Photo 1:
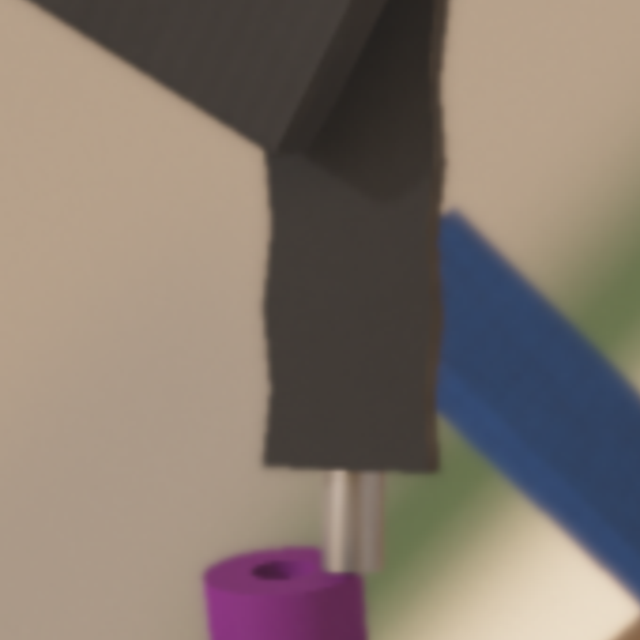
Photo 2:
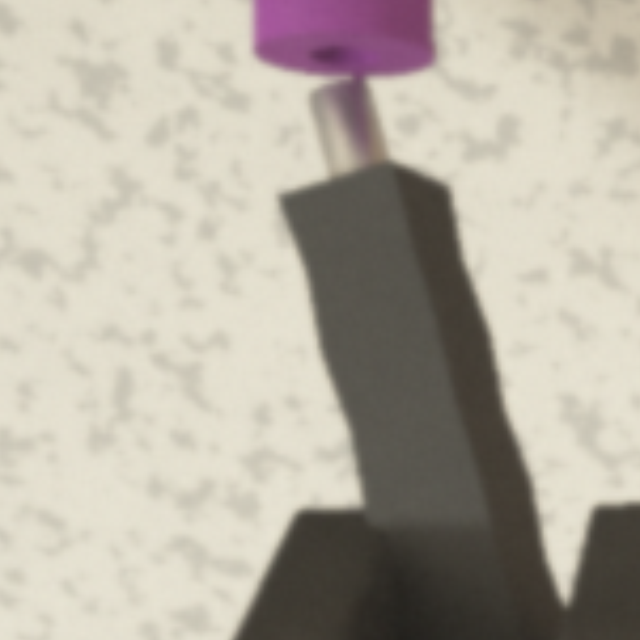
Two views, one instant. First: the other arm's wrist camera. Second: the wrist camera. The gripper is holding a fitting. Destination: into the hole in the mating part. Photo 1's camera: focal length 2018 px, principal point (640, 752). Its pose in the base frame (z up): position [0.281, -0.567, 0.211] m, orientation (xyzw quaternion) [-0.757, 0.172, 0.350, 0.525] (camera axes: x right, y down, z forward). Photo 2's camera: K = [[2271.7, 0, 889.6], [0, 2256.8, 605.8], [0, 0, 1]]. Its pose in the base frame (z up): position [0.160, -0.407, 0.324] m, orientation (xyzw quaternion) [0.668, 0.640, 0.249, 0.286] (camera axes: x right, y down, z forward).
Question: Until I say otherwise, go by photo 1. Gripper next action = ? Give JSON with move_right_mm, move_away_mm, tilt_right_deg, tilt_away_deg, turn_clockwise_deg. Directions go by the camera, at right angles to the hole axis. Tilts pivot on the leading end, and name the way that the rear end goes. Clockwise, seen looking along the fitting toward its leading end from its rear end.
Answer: {"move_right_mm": -4.4, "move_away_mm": 3.3, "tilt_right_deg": -5, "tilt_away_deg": -14, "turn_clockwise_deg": 0}
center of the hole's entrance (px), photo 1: (282, 569)
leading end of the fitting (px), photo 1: (352, 571)
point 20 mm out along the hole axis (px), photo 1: (253, 254)
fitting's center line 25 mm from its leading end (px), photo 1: (357, 163)
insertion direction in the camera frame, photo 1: [0.02, 0.92, 0.39]
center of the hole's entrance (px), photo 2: (344, 56)
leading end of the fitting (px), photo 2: (338, 89)
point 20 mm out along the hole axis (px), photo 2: (348, 399)
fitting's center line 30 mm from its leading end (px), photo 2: (471, 568)
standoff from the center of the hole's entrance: 1 mm
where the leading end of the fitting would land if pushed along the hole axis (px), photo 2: (338, 79)
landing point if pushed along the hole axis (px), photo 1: (353, 580)
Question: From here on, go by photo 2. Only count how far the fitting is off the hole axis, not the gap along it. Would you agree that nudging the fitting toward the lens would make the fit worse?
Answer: No
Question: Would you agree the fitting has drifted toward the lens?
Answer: No
